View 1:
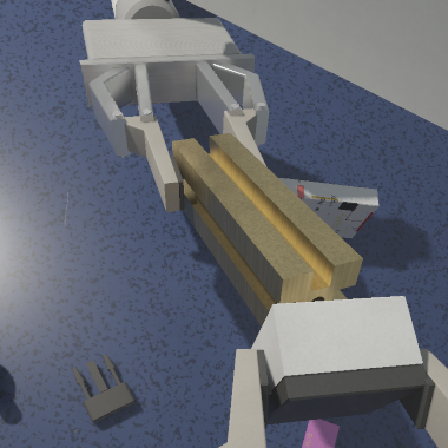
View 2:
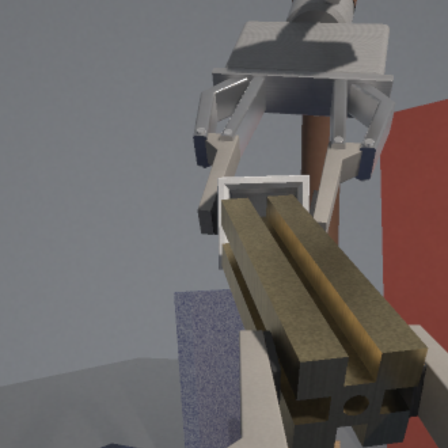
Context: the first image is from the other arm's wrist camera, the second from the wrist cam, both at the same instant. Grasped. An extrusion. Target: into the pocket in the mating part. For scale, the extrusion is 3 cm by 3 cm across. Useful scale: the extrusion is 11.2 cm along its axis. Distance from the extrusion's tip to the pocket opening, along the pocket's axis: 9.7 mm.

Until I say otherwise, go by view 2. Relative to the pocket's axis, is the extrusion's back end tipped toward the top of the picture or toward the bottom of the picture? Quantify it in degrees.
down, 23°

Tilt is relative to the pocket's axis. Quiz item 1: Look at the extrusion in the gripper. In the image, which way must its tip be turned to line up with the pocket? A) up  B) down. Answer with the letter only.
B

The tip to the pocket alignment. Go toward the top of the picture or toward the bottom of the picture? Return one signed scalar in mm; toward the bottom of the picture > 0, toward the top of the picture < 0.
-4.2

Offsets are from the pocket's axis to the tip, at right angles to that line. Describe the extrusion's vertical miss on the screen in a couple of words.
Too far down

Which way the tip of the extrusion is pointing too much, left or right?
It points too much to the left.

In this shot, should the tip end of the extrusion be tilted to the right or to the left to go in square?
It should be tilted to the right.
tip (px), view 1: (316, 304)
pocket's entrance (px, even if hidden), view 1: (318, 325)
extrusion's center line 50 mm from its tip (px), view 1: (254, 230)
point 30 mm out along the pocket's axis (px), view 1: (302, 247)
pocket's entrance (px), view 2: (262, 223)
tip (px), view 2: (256, 232)
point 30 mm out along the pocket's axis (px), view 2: (261, 219)
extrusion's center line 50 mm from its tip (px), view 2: (287, 286)
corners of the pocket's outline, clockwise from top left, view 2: (228, 188), (298, 186), (297, 257), (229, 258)
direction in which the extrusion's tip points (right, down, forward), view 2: [-0.16, -0.56, 0.82]
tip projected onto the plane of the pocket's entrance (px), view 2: (257, 233)
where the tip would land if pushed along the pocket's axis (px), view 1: (321, 330)

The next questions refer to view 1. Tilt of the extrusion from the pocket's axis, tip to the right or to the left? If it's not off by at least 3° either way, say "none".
right

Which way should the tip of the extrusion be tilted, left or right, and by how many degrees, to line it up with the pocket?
Left, 22 degrees

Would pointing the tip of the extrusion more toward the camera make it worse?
Yes

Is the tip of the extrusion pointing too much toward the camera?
Yes
